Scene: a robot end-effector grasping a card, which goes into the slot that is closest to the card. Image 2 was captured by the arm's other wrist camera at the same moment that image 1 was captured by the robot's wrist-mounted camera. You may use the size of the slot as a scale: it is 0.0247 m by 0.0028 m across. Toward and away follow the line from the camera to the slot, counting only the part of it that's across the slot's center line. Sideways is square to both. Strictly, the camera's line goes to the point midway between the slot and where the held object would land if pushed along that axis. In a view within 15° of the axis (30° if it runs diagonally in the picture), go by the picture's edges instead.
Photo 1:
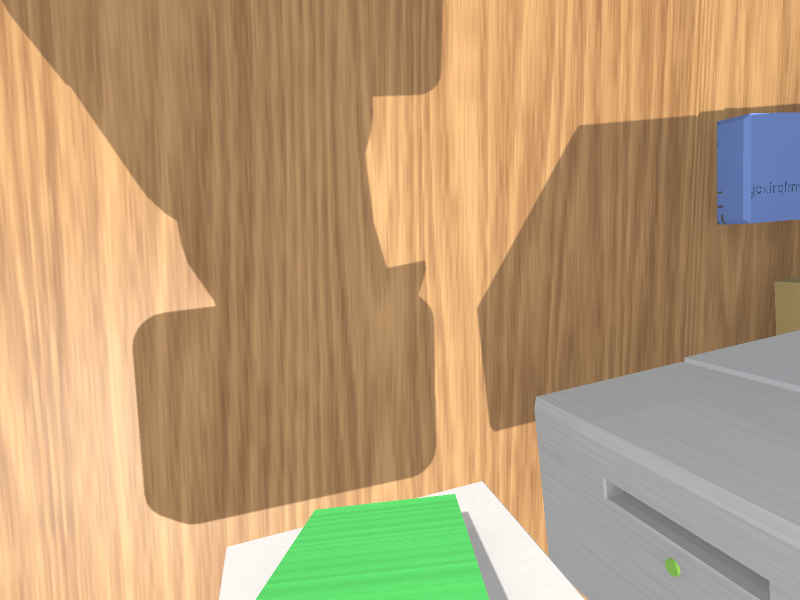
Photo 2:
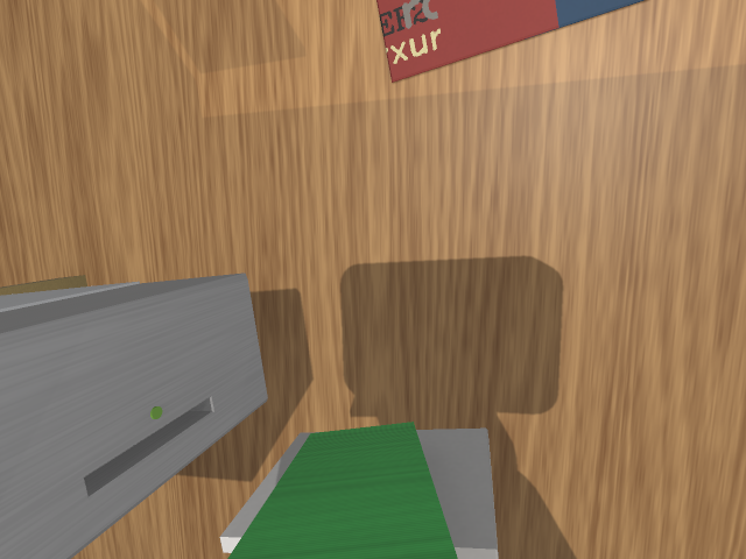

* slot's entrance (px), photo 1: [671, 532]
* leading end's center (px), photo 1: [525, 537]
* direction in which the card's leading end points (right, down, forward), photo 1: [0.96, -0.18, 0.20]
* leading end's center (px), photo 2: [267, 481]
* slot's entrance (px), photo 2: [160, 438]
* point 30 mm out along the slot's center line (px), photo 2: [329, 448]
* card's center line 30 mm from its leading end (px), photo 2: [476, 482]
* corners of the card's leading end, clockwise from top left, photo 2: [299, 432], [301, 443], [221, 552], [218, 536]
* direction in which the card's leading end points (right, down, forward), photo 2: [-0.96, 0.11, 0.25]
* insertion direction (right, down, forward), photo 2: [-0.94, 0.08, 0.32]
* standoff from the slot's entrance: 19.3 mm
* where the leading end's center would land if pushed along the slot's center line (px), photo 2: [165, 472]
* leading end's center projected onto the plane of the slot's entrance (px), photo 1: [672, 490]
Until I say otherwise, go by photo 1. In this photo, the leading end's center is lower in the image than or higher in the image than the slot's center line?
higher
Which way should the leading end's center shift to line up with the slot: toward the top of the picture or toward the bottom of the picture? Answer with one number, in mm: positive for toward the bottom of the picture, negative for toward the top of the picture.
4.2
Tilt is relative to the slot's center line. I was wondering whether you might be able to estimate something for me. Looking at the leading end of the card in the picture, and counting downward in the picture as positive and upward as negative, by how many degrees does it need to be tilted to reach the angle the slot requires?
-2°
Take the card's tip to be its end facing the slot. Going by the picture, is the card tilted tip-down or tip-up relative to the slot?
tip-down
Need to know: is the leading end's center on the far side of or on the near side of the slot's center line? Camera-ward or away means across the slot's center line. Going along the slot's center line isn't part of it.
near side
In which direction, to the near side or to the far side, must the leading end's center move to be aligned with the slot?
far side
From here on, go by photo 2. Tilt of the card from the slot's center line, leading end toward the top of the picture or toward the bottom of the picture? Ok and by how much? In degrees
down, 4°
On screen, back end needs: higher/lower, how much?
Lower, 4°
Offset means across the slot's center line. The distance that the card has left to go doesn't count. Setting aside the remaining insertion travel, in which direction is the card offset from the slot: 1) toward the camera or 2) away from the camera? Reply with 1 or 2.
2
